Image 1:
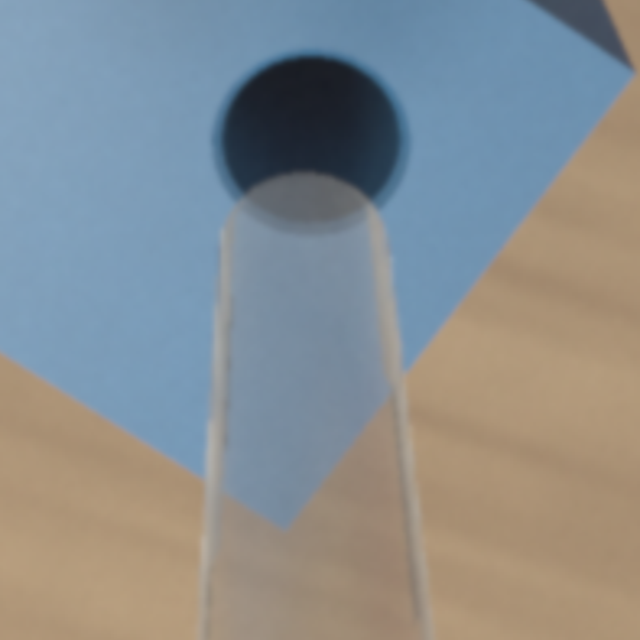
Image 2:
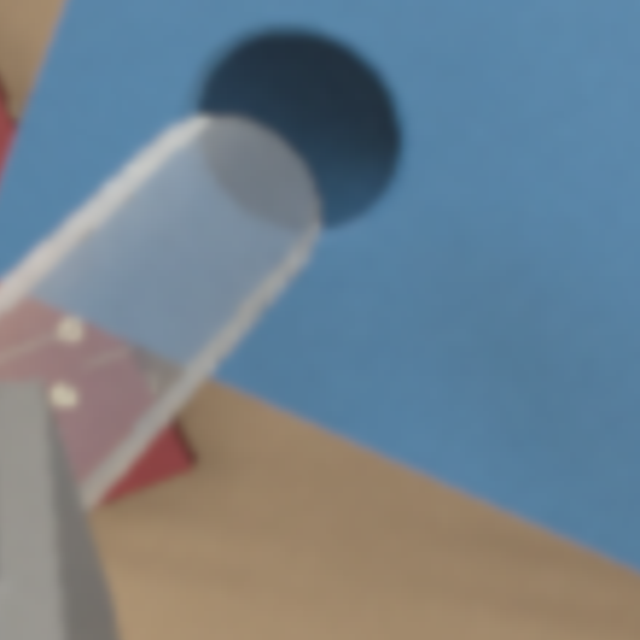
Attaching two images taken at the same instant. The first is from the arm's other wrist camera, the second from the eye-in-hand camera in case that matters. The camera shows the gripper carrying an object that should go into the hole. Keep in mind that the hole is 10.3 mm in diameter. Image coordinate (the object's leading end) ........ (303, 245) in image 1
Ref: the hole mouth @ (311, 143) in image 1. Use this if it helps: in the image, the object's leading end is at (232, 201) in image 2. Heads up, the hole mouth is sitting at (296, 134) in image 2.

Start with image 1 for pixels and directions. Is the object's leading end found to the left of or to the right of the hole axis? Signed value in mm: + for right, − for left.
-0.6

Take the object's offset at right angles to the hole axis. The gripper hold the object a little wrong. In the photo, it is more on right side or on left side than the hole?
Left side

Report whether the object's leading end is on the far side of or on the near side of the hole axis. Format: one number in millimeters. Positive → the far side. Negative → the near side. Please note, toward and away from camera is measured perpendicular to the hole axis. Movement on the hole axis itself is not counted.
0.3
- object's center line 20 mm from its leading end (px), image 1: (309, 440)
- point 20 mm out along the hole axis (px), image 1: (317, 298)
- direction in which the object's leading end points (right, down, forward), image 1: [0.01, -0.22, 0.97]
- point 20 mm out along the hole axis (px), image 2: (179, 254)
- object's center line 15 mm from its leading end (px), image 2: (136, 300)
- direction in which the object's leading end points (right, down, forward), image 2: [0.03, -0.37, 0.93]
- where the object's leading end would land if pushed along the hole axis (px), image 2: (305, 126)
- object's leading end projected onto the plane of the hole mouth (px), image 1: (300, 149)
